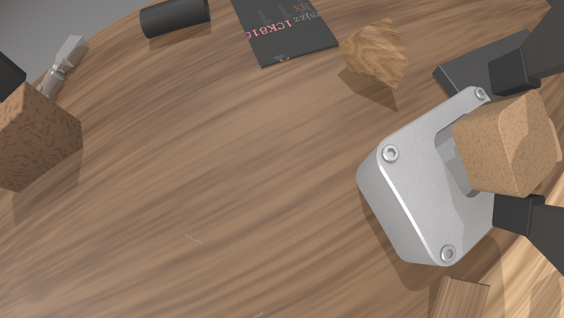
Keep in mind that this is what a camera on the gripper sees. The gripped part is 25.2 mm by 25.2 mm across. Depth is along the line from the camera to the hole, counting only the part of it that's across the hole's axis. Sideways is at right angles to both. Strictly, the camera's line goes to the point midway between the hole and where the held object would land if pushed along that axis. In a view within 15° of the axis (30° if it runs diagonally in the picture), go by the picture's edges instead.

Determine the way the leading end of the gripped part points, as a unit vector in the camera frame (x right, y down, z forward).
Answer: [0.00, 0.00, 1.00]
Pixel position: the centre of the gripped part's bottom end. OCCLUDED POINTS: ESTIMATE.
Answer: (484, 144)
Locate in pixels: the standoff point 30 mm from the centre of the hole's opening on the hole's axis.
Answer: (525, 119)
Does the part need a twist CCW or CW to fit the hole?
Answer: It needs a 2° twist CCW.
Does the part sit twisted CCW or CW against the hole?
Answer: It sits twisted 2° CW.
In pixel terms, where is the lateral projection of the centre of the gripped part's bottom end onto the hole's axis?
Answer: (484, 144)
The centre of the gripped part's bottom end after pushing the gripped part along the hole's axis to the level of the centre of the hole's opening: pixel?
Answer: (470, 153)
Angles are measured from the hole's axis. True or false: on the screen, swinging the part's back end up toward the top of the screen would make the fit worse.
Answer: False
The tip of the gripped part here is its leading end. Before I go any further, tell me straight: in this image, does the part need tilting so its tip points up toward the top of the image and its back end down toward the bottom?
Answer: No
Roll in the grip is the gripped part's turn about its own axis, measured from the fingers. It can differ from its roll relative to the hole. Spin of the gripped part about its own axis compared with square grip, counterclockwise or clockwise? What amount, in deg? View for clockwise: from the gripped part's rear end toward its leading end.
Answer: Counterclockwise, 27°
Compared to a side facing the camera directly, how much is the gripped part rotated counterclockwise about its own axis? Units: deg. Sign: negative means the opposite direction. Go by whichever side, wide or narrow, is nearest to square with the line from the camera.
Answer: +23
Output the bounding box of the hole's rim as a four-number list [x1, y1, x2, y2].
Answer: [428, 109, 505, 203]
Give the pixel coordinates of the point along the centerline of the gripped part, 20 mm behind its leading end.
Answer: (527, 141)
